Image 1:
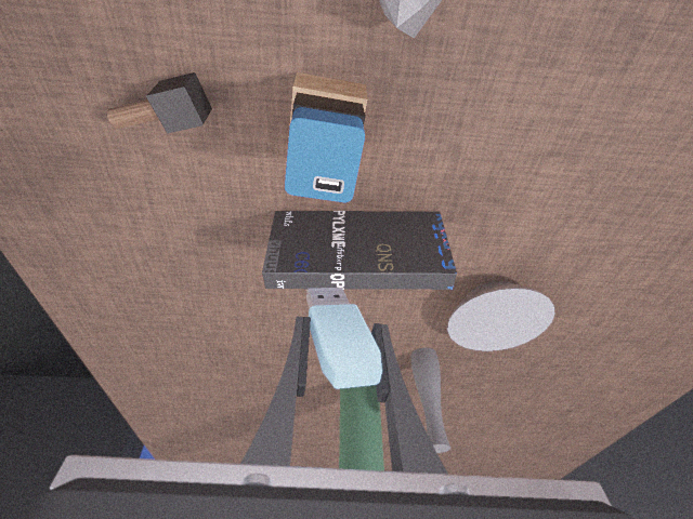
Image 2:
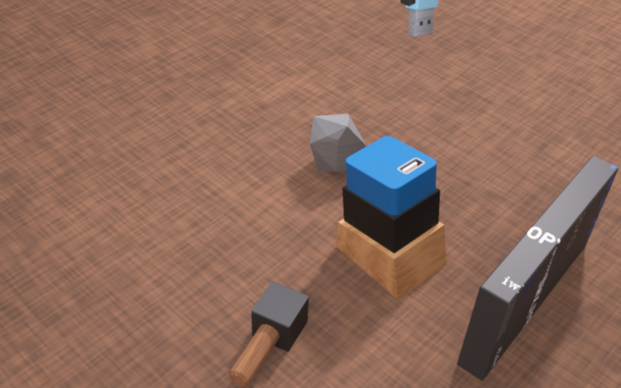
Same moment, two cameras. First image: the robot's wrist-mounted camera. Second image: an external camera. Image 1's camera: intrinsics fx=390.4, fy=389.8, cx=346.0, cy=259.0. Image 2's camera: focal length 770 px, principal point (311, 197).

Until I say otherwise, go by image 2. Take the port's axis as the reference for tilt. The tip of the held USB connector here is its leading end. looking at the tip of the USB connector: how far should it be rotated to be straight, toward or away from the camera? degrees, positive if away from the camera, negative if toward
+15.4°
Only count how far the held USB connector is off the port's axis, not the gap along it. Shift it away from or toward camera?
Away
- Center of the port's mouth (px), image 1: (328, 185)
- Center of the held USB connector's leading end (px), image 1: (324, 293)
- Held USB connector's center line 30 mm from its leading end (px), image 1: (347, 352)
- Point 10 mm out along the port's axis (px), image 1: (328, 194)
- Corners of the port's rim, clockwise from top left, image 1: (316, 178), (342, 182), (340, 191), (314, 188)
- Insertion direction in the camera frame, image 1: [-0.03, -0.59, 0.81]
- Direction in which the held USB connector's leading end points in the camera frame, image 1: [-0.26, -0.46, 0.85]
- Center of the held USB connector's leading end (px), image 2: (420, 34)
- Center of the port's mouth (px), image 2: (411, 165)
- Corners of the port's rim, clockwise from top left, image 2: (398, 169), (415, 158), (423, 162), (406, 173)
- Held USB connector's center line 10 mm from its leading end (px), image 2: (421, 12)
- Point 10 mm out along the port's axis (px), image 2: (411, 149)
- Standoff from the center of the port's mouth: 75.1 mm
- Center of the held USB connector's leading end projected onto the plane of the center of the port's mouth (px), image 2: (417, 169)
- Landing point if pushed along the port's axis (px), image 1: (327, 192)
